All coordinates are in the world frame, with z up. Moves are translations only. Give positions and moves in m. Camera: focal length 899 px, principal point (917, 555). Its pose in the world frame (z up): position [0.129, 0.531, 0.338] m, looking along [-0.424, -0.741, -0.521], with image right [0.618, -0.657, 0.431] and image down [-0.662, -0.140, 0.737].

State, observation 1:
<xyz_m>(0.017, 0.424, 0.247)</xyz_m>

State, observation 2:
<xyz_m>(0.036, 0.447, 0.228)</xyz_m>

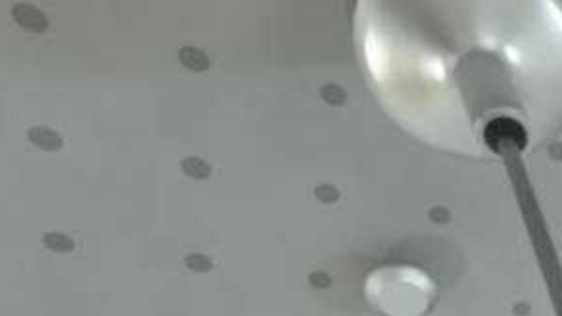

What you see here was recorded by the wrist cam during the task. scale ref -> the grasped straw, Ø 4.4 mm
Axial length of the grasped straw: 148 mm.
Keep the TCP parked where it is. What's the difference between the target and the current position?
(0.000, 0.000, 0.000)
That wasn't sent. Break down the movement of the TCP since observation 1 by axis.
(0.019, 0.023, -0.019)
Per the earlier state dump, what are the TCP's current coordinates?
(0.036, 0.447, 0.228)
